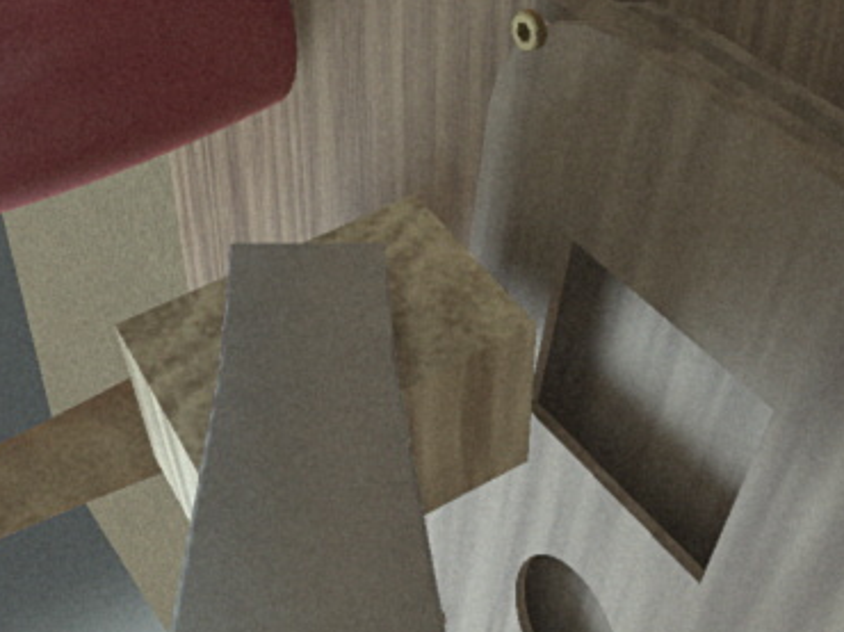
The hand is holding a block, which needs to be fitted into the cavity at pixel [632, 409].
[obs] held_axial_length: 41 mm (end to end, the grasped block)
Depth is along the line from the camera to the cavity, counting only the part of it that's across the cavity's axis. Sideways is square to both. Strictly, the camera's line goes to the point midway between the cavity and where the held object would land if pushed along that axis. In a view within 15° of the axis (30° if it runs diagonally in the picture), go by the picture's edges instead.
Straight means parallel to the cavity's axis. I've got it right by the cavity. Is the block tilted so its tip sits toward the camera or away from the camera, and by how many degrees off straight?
Tip toward the camera, 7.7°
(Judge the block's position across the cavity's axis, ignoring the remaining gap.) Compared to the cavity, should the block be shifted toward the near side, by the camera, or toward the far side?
Toward the near side, 8.2 mm.
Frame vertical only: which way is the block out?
Toward the top
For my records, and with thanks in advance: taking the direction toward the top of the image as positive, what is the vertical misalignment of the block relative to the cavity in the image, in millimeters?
+17.8 mm
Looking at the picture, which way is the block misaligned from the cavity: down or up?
Up
